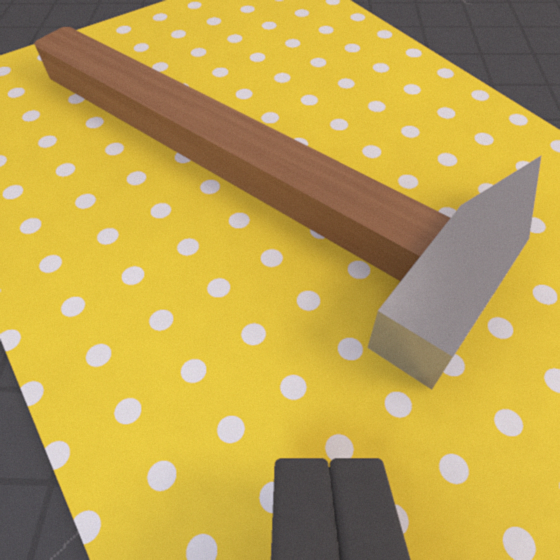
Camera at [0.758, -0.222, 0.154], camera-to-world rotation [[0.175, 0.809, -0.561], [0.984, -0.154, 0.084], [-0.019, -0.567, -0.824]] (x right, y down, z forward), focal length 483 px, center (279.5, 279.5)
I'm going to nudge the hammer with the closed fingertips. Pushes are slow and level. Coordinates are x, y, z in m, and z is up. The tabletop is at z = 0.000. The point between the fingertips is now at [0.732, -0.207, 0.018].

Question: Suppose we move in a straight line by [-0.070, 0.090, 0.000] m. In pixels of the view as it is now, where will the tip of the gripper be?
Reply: [525, 233]

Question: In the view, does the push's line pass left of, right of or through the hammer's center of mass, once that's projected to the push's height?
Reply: Right of it

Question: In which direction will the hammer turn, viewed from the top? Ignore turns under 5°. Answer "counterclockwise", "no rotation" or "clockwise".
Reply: counterclockwise

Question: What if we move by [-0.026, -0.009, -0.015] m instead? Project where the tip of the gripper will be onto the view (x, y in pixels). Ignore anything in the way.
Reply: [279, 414]

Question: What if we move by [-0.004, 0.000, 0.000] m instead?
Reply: [324, 469]
